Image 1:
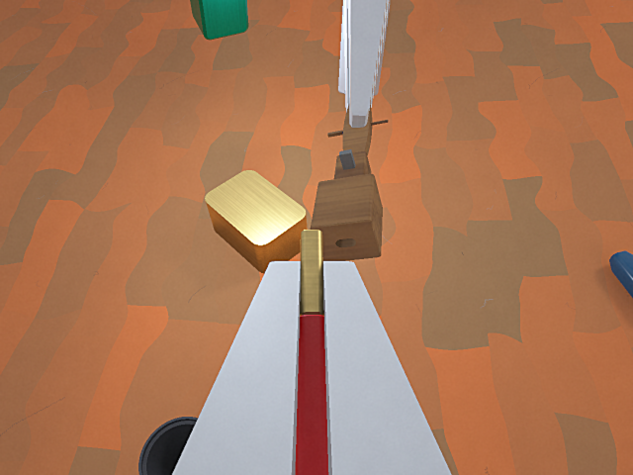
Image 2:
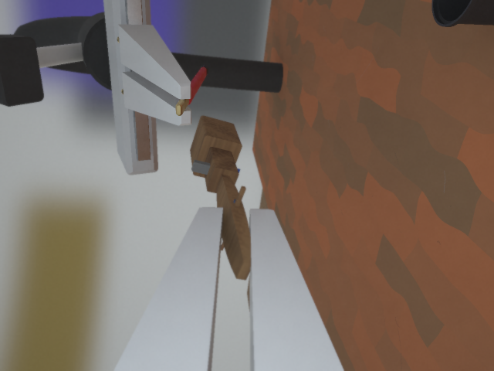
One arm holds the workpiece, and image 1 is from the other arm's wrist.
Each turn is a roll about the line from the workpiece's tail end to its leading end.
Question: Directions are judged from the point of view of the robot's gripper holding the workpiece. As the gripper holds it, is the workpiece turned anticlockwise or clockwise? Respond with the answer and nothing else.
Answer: clockwise

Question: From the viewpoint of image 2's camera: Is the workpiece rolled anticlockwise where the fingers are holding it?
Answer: no

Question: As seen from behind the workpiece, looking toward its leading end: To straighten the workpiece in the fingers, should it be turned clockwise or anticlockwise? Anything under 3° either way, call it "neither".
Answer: anticlockwise
